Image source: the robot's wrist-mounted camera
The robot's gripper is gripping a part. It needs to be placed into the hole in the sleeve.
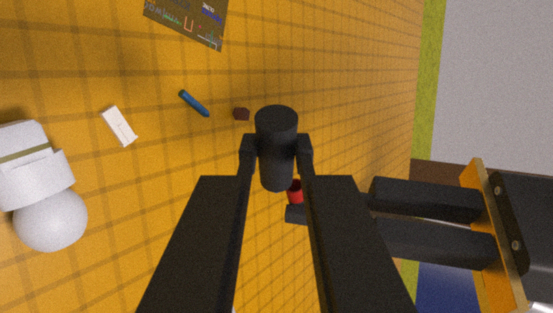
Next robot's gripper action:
Tilt the part's tail end 11° left, pivoting on its leading end. Shift the part 10.6 mm right and 3.7 mm farther from the camera. Then slide it straight in.
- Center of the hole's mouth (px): (294, 185)
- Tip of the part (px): (276, 190)
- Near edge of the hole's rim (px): (296, 191)
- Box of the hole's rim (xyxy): [286, 179, 301, 191]
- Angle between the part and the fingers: 68°
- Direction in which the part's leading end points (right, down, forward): [0.00, 0.69, 0.72]
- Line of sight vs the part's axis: 38°
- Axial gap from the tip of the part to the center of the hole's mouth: 4.9 mm
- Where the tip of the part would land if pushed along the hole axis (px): (277, 195)
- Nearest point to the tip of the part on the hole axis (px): (292, 180)
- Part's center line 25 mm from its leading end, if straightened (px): (267, 160)
